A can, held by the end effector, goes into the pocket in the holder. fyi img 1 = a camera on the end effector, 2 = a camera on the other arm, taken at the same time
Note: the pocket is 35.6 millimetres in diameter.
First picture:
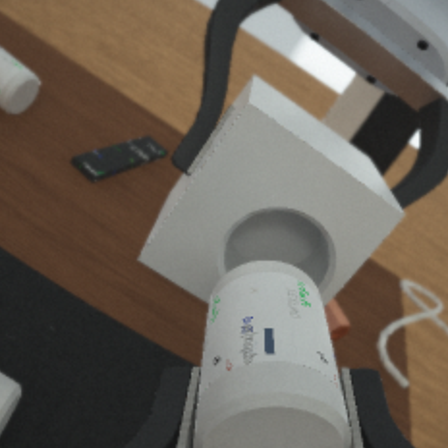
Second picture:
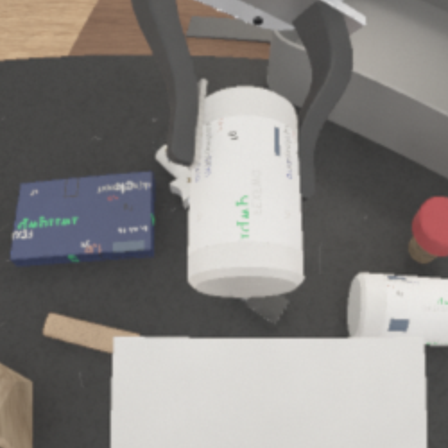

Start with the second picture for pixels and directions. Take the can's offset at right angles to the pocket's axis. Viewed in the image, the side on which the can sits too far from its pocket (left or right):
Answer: Right
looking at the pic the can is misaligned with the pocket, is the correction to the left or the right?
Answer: to the left
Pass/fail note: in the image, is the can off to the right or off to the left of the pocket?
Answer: Off to the right
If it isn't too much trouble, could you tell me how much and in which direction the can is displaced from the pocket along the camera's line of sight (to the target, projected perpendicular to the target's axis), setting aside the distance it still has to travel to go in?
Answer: 5.8 mm away from the camera
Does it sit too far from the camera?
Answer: Yes.
